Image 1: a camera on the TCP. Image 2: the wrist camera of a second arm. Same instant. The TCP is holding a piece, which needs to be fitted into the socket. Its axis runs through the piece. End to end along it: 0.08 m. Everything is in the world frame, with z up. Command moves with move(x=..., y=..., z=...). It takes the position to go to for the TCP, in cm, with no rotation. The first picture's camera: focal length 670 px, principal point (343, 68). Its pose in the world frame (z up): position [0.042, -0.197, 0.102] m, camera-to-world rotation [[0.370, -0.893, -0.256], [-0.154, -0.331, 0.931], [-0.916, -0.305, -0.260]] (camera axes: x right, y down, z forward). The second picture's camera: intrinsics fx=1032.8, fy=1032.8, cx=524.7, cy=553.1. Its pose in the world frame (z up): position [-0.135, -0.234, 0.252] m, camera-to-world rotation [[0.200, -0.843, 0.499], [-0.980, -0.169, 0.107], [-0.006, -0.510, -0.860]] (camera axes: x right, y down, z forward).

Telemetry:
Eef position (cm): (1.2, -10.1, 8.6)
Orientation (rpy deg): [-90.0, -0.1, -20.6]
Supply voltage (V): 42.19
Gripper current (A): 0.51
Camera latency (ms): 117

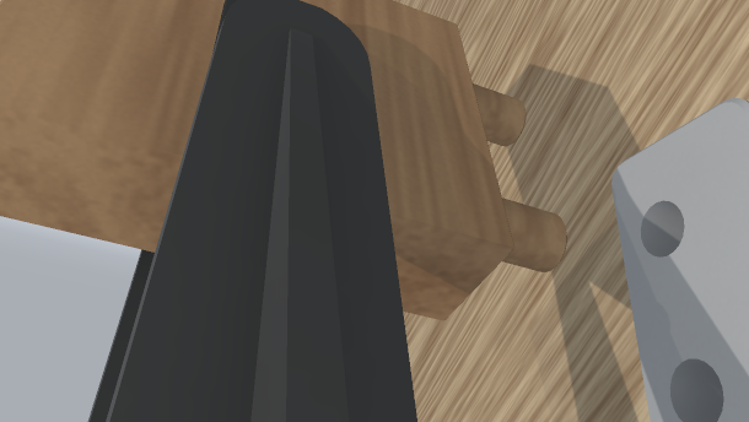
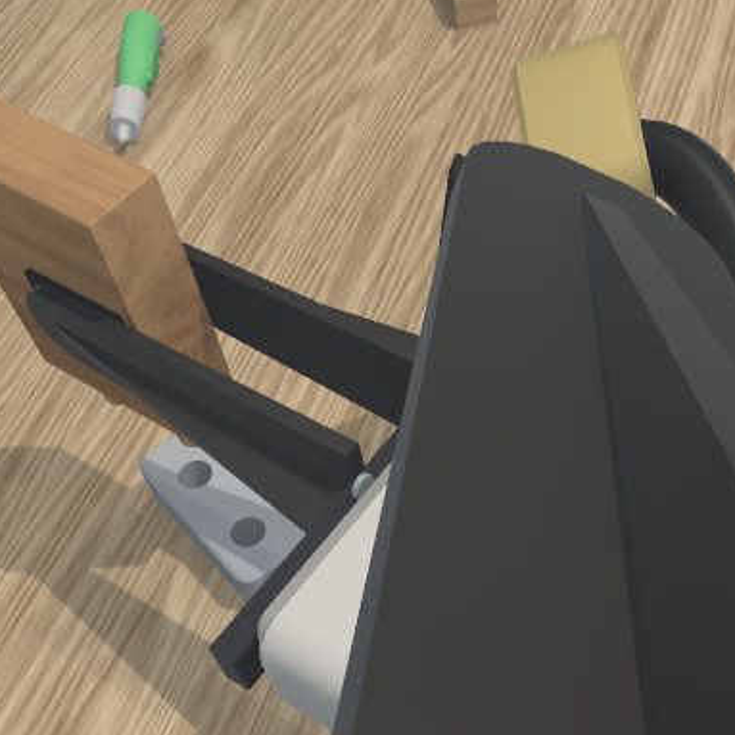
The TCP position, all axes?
(1.2, -10.1, 8.6)
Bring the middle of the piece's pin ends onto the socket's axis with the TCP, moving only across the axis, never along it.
move(x=0.4, y=-11.4, z=8.6)
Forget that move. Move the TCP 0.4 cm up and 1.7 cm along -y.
move(x=1.2, y=-11.8, z=9.0)
